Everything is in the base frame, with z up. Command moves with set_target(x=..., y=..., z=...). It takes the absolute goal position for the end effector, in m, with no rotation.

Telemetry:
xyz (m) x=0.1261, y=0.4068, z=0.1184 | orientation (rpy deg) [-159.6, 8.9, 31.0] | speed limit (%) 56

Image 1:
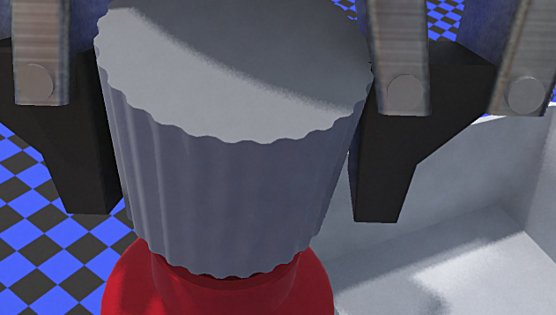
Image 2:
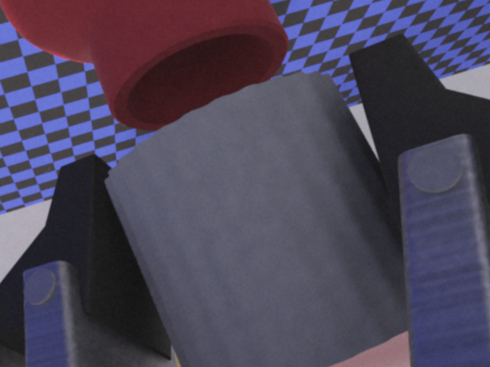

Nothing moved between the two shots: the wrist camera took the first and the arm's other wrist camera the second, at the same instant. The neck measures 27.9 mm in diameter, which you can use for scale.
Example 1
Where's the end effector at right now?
x=0.1261, y=0.4068, z=0.1184
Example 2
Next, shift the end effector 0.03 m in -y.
set_target(x=0.1261, y=0.3768, z=0.1184)
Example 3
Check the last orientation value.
[-159.6, 8.9, 31.0]
